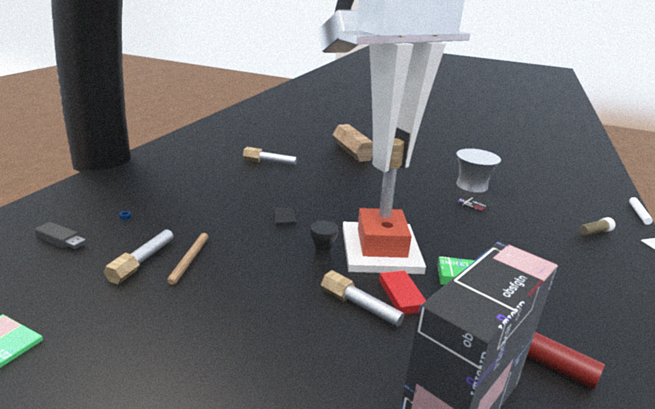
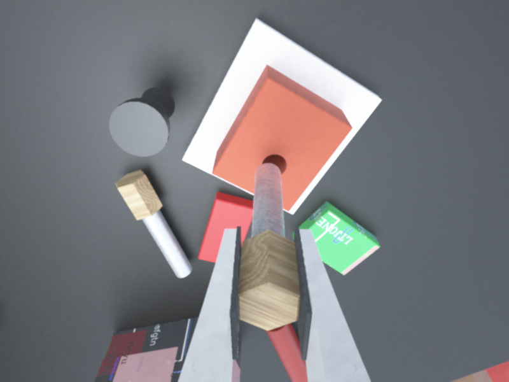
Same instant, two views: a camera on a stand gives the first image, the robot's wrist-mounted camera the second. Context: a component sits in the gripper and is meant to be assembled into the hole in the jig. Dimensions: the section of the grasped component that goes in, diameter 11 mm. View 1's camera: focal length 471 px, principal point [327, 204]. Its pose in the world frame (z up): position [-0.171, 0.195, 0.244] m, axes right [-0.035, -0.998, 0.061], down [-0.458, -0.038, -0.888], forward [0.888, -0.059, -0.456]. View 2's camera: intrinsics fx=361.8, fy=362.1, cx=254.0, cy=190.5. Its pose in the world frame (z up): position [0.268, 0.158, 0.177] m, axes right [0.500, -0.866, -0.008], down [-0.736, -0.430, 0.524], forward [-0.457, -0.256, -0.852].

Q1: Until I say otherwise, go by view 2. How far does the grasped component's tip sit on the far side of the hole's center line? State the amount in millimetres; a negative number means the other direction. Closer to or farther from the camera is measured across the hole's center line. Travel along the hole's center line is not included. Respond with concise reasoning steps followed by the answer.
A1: View 2: tip at [267, 174], hole at [274, 165]
View 1: tip at [385, 214], hole at [387, 224]
Let g be the gap along the axis, d the offset away from view 2's camera, and s the offset to the right in view 2
s ≈ -3.0 mm
In view 2 it looks 3.6 mm out along the axis: 0.46 g + 0.89 d + 0.02 s = 3.6
In view 1 it looks 8.7 mm out along the axis: 0.88 g - 0.33 d + 0.35 s = 8.7
Solving: g = 10.6 mm, d = -1.4 mm
So: -1.4
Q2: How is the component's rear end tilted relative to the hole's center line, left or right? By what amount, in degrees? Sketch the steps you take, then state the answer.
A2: Tip at [267, 174]
50 mm back along its center line: [268, 253]
If it were straight, that would be at [271, 253]
The difference has a component of 3.5 px left
At about 3.25 px/mm, that's 3.5 / 3.25 = 1.1 mm
Its rear end leans asin(1.1 / 50) = 1° that way, so its tip points right
So: 1 degree left
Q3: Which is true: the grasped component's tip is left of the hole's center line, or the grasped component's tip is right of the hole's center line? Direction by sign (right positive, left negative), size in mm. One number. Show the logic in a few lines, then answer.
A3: Tip at [267, 174], hole at [274, 165]
Gap along the axis ≈ 10.7 mm
Pushed straight in, it lands at [267, 163]
Its miss has a component of 6.8 px left
Scale that way ≈ 2.22 px/mm
Offset = 6.8 / 2.22 = 3.1 mm
So: -3.1
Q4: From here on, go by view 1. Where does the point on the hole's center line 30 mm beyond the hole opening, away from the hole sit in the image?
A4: [391, 195]
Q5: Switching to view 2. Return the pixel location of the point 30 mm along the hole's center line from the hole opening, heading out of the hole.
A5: [277, 202]
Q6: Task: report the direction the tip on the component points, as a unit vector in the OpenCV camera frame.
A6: [0.03, -0.52, 0.85]
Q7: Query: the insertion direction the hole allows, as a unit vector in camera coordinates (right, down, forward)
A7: [0.01, -0.52, 0.85]
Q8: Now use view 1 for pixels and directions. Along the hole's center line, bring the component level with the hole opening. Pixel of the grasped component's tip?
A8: [383, 225]
